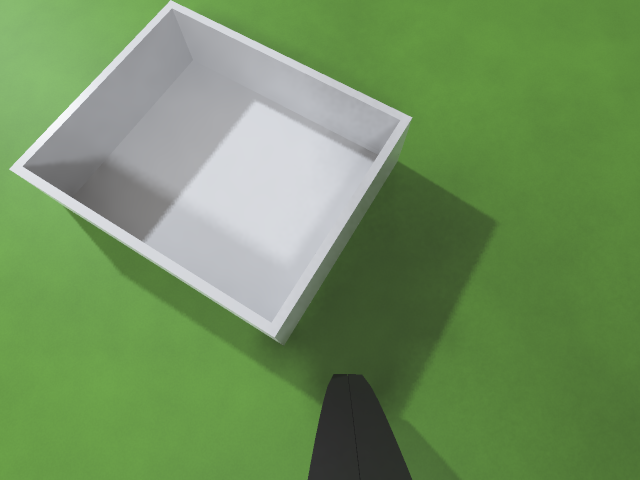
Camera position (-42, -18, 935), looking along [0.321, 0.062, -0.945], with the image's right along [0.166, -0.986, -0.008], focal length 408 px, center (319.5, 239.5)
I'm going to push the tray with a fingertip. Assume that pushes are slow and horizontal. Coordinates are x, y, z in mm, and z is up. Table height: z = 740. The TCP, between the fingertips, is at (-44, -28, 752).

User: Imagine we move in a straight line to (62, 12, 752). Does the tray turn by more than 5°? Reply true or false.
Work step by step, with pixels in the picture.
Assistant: The push goes from (347, 390) to (298, 159).
In the picture, it goes mostly up.
The center of mass is at (227, 170).
The push's line passes right of the center of mass.
Pushing up, right of the center of mass, turns it counterclockwise.
Answer: true
